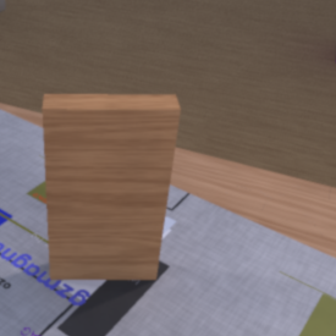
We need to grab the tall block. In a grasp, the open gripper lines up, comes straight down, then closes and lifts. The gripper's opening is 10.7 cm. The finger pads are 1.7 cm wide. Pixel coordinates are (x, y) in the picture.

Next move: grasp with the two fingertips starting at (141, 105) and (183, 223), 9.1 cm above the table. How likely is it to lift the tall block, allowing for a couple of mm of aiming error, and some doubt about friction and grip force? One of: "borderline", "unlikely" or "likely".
likely
